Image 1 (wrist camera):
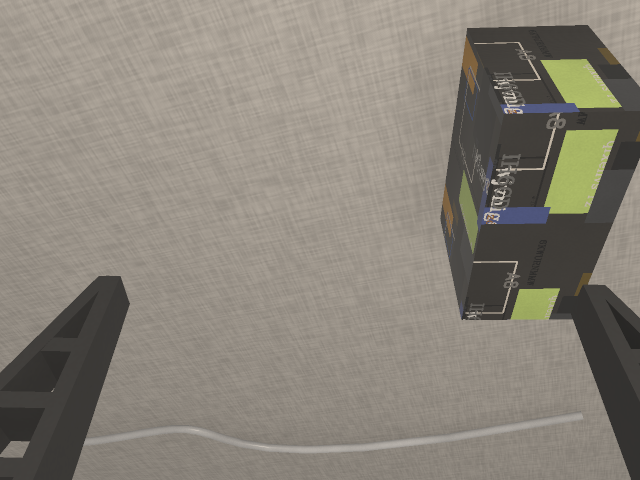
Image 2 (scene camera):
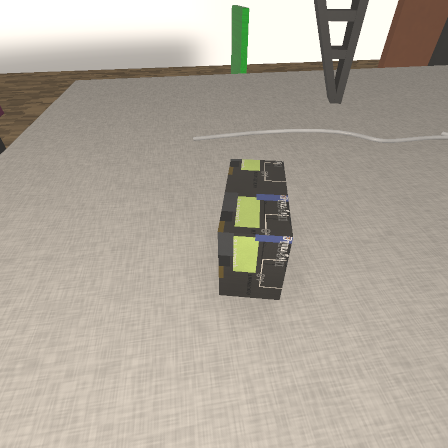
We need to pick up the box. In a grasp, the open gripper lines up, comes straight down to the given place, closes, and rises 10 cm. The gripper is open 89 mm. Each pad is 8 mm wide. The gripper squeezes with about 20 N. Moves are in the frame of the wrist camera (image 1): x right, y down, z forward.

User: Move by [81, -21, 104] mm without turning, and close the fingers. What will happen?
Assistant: It's held firmly, and lifts cleanly.
